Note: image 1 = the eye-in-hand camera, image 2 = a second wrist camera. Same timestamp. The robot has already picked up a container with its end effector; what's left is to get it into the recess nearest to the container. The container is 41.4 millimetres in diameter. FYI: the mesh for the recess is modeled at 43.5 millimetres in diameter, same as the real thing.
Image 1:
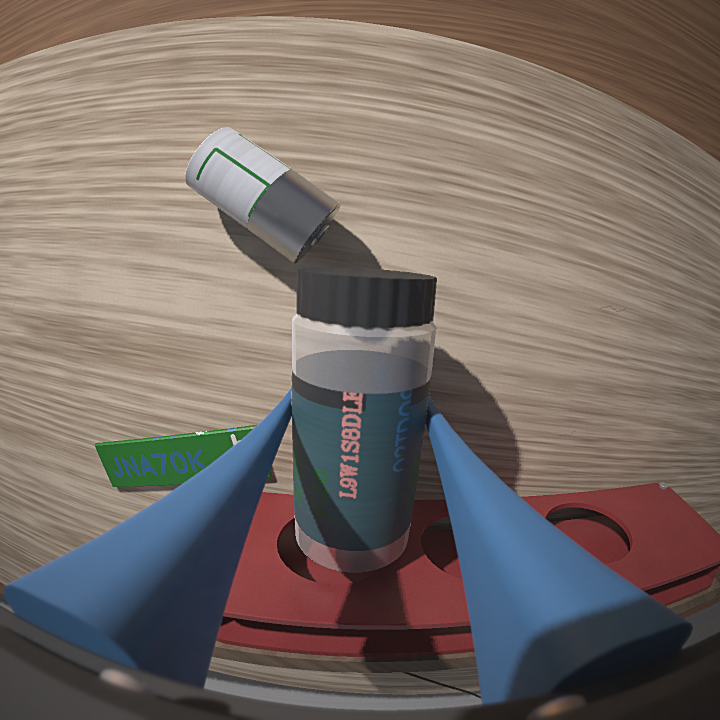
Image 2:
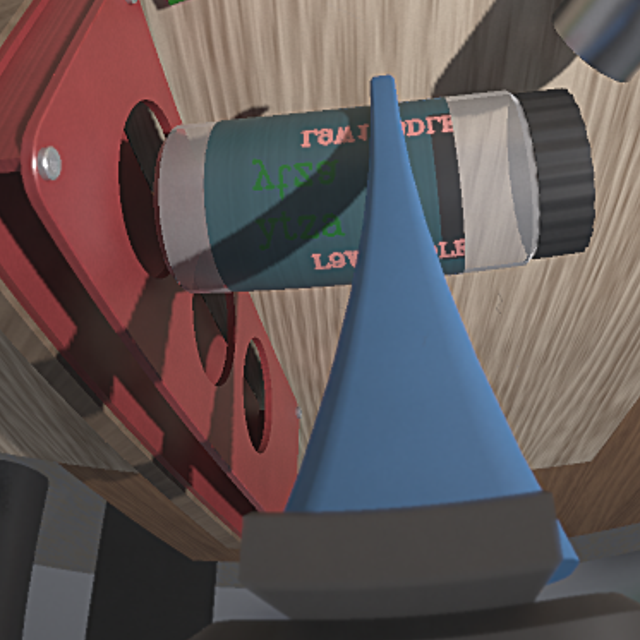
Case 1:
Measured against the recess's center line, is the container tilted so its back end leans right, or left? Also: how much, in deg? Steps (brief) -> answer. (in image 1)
Leading end at (351,536)
50 mm back along its center line: (358,415)
If it were straight, that would be at (358,415)
The difference has a component of 0.4 px right
At about 3.22 px/mm, that's 0.4 / 3.22 = 0.1 mm
Its back end leans asin(0.1 / 50) = 0° that way
Answer: 0°
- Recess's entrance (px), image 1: (334,542)
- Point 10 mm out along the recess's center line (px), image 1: (334,523)
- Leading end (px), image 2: (181,209)
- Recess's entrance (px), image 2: (155,189)
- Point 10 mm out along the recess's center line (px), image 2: (194,186)
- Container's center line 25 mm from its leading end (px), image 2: (281,202)
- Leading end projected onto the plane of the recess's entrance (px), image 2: (163,210)
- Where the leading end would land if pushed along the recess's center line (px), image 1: (351,545)
